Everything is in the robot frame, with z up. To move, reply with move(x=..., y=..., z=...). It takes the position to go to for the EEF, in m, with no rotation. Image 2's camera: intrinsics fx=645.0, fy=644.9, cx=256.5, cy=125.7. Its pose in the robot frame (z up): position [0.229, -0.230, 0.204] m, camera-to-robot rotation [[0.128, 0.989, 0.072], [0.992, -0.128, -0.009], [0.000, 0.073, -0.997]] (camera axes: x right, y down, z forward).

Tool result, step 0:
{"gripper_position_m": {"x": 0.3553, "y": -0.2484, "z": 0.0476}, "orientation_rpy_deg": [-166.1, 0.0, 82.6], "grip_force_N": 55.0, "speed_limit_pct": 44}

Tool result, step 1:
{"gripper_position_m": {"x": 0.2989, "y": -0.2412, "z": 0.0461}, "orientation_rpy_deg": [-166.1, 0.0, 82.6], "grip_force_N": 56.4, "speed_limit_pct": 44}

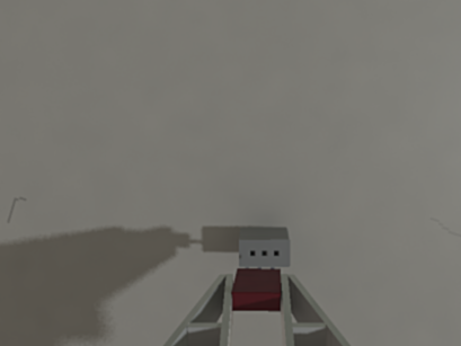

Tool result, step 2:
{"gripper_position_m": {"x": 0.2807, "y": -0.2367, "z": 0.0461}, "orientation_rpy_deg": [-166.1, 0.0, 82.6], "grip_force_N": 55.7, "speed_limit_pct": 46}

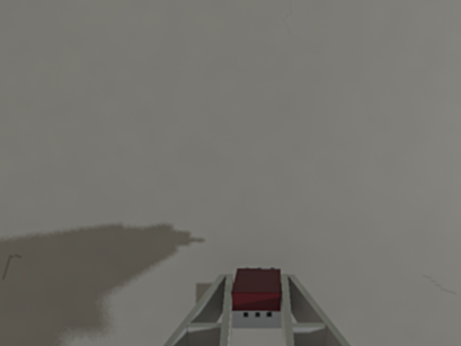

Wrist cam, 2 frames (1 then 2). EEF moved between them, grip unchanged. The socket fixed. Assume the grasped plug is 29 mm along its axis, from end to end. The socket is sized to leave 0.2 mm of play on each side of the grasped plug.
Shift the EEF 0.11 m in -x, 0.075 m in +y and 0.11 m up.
move(x=0.1707, y=-0.1617, z=0.1561)
